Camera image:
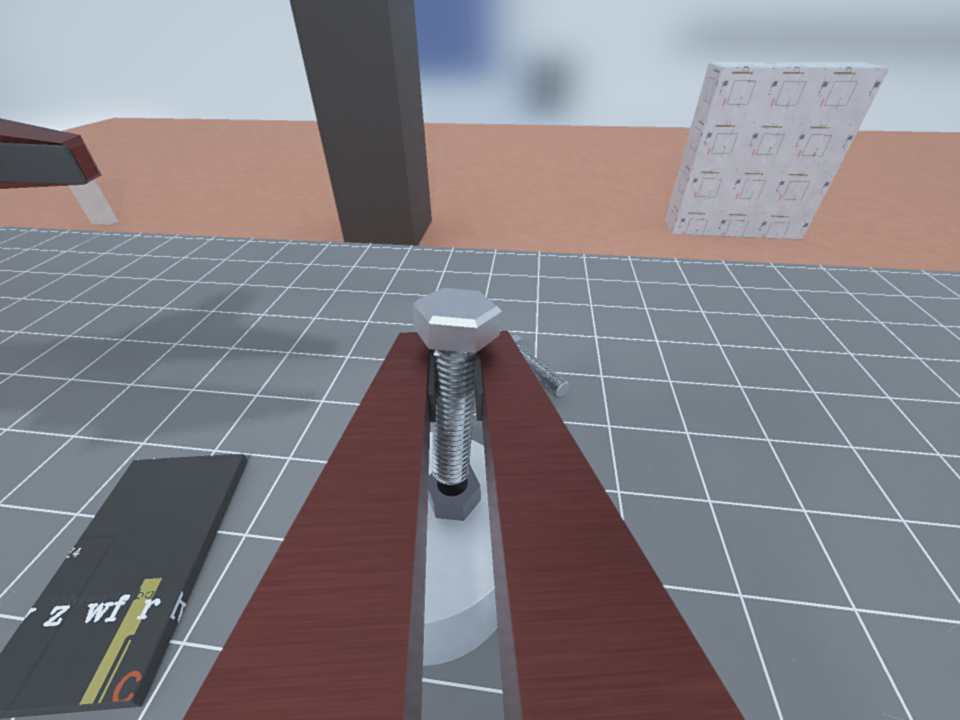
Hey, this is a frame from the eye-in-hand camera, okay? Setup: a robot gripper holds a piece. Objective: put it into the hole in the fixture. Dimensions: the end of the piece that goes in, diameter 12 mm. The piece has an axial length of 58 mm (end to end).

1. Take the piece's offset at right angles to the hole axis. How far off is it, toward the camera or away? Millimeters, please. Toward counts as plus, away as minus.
+19.0 mm
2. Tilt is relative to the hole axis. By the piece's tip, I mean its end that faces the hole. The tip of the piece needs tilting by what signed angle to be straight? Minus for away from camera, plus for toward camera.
-6°
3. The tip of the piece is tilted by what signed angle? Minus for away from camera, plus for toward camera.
+6°
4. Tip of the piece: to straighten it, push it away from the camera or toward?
Away
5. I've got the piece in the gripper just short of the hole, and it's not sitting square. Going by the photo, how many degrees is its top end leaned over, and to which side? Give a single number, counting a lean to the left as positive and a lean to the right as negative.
-5°
